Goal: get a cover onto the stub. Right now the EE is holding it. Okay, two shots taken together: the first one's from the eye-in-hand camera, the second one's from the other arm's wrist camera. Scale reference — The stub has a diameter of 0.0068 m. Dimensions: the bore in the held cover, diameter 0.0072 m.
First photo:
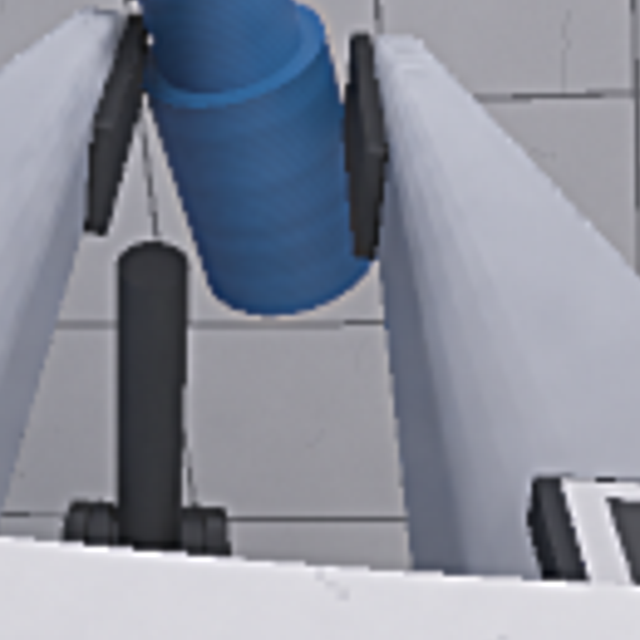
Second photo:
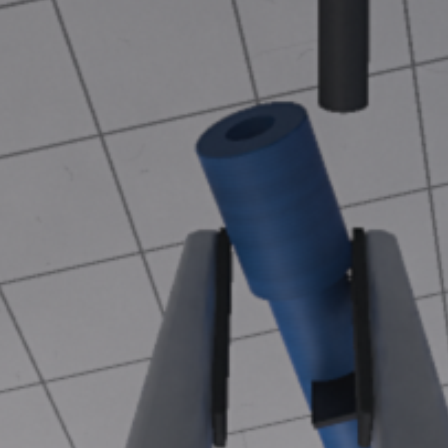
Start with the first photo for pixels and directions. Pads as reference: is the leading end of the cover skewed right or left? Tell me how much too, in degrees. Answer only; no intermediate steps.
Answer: Right, 18 degrees

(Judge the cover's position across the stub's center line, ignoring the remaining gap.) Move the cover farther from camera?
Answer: Yes

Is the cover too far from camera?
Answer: No

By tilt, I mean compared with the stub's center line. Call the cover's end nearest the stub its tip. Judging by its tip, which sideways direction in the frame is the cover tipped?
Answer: Right

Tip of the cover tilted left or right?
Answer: Right
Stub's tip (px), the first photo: (153, 264)
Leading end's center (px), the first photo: (292, 258)
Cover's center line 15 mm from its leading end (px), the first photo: (253, 126)
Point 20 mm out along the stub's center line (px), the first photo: (159, 84)
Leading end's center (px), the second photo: (250, 127)
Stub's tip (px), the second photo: (343, 103)
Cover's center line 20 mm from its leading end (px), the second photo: (295, 251)
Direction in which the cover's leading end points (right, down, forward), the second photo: [-0.29, -0.82, -0.49]
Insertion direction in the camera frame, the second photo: [0.00, -0.86, -0.51]
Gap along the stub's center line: 2.9 mm
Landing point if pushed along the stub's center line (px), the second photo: (249, 108)
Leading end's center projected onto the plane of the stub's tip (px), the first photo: (290, 283)
